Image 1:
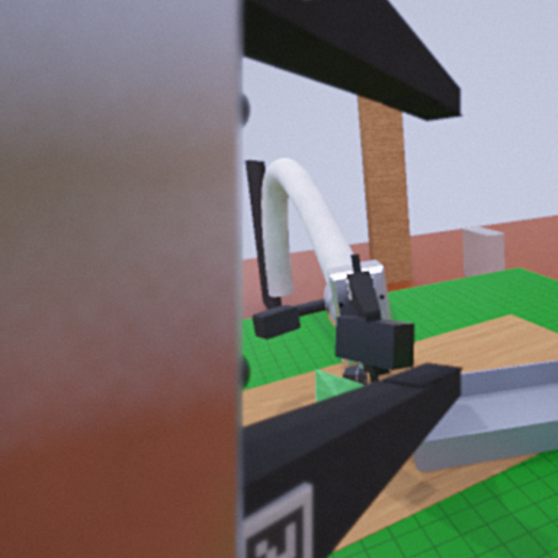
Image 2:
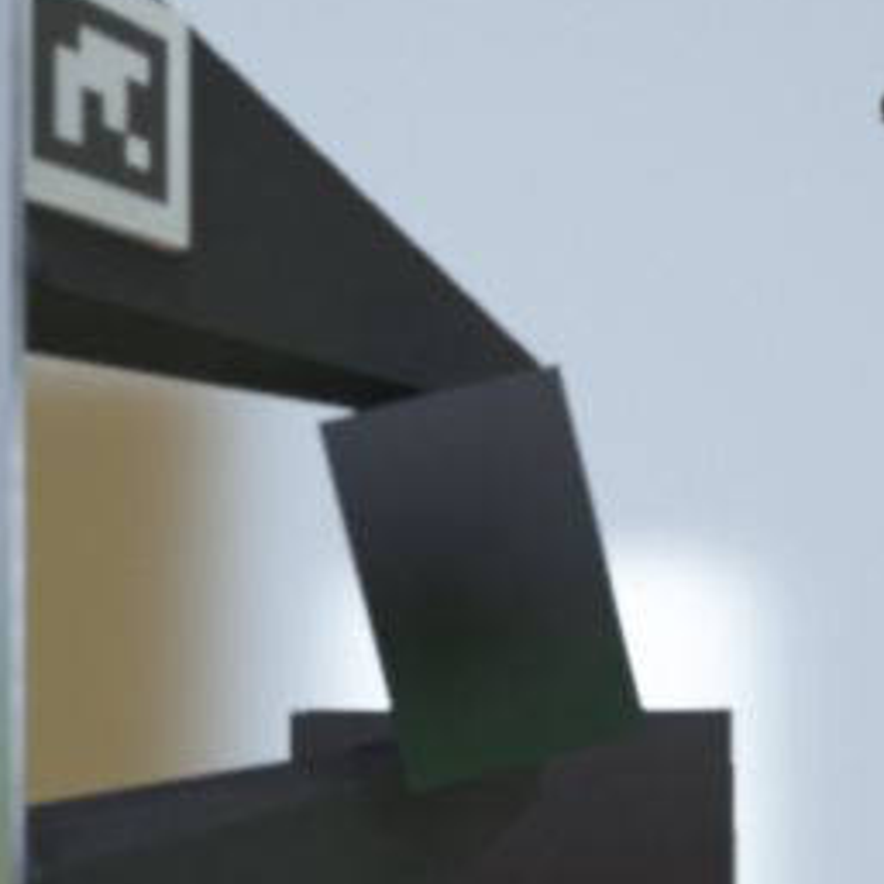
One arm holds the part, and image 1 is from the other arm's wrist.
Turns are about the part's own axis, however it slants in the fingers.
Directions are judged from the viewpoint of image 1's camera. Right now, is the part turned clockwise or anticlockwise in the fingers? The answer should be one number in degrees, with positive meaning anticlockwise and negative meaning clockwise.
-14
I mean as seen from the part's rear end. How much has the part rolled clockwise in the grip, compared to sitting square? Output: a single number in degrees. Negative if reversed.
-14
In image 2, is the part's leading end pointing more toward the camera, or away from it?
away
